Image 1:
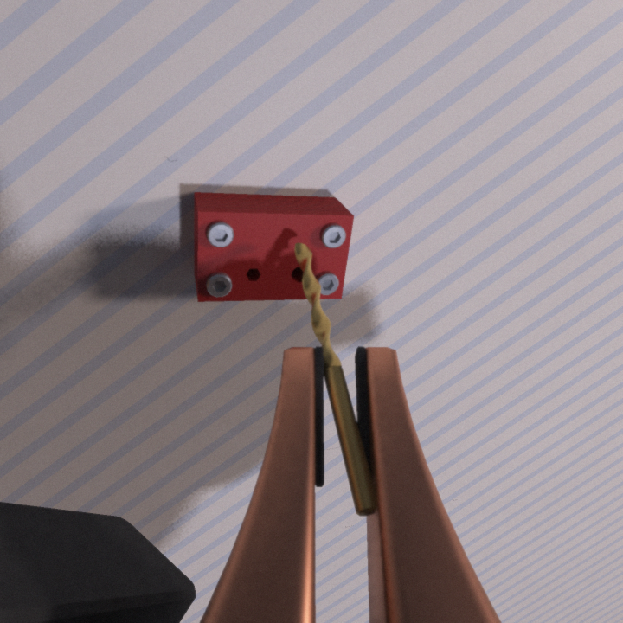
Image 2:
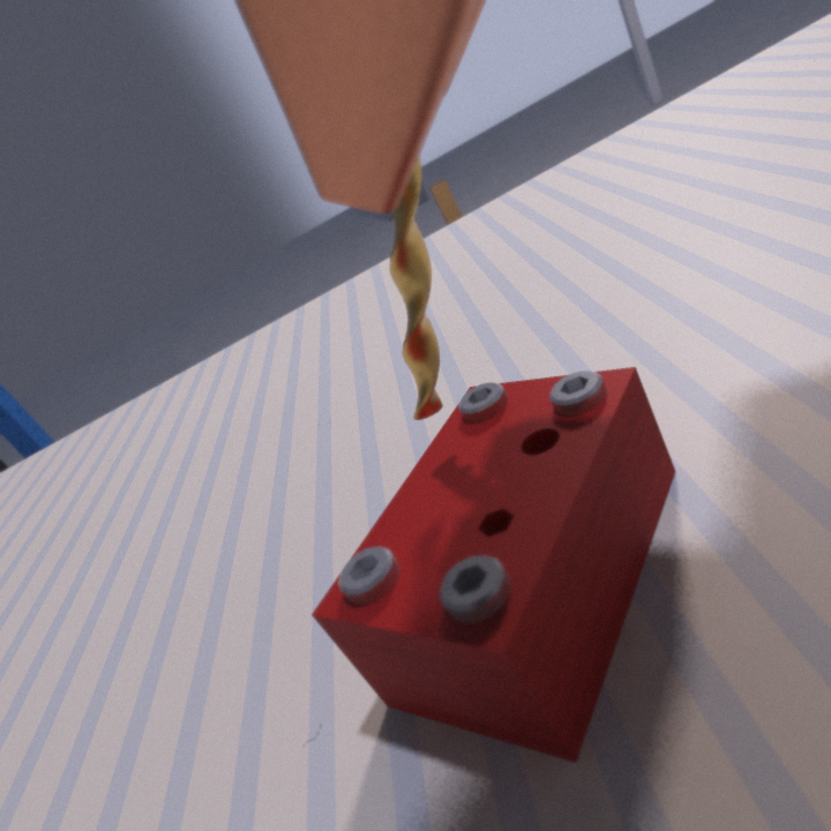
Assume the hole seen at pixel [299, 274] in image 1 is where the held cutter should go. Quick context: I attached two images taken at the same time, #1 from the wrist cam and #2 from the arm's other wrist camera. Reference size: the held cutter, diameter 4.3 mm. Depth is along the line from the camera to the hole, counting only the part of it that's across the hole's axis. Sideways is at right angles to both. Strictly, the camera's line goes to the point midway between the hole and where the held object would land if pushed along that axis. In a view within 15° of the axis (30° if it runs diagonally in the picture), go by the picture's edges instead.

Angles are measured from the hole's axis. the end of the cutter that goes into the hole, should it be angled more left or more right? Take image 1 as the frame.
left
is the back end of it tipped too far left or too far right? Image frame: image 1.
left
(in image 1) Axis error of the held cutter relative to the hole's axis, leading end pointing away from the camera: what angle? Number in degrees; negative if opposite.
-21
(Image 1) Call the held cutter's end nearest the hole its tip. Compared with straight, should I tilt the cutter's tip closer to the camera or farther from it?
Farther from the camera.
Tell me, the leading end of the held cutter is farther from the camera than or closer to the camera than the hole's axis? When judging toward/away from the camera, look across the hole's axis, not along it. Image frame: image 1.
Closer
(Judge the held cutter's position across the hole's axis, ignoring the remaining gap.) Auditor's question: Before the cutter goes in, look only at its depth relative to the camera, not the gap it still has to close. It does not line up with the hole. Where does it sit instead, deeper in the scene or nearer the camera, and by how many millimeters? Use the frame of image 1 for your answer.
Nearer the camera, 10.8 mm
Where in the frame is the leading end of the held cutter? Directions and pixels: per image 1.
(301, 246)
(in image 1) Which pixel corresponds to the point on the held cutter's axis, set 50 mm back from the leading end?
(347, 430)
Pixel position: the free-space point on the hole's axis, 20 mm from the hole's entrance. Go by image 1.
(318, 308)
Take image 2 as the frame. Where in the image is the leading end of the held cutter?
(428, 411)
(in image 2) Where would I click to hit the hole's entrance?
(540, 441)
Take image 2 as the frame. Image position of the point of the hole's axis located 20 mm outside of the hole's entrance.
(468, 297)
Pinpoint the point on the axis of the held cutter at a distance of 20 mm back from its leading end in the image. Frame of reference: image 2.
(410, 266)
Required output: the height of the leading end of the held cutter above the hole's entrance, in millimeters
7.7 mm
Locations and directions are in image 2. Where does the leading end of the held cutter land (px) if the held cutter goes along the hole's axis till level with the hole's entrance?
(455, 458)
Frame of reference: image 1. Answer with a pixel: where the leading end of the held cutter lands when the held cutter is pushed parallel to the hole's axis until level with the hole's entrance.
(295, 235)
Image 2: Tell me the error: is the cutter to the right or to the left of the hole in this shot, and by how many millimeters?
To the left, 10.1 millimeters
